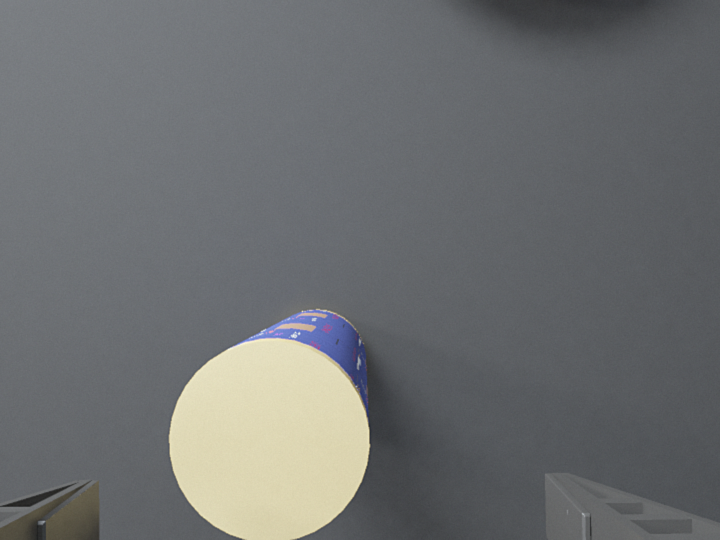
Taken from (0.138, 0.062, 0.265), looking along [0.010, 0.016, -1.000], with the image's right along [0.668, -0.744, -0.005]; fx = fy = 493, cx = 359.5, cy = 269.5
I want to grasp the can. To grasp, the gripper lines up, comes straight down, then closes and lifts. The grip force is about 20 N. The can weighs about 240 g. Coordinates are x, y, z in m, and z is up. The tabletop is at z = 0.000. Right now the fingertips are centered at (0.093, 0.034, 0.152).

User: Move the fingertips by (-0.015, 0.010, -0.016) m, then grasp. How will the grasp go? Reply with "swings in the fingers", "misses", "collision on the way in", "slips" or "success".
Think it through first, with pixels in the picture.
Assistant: Open fingertips: (65, 497) and (454, 492)
Their height above the table: 0.136 m
Way in: clear.
Between the pads: nothing. They close 0.002 m short of it.
Answer: misses
